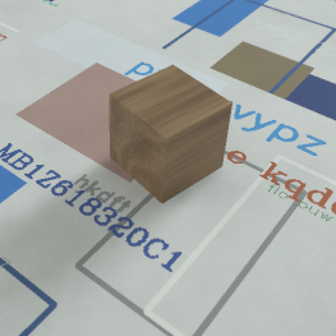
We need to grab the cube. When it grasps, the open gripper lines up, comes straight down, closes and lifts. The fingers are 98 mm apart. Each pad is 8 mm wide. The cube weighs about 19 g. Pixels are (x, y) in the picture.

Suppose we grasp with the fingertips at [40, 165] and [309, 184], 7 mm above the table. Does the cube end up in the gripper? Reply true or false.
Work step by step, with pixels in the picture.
Way in: clear.
The fingers overlap it by 24 mm from their tips.
They meet a corner or a slope.
That's too steep for friction to hold.
Answer: false
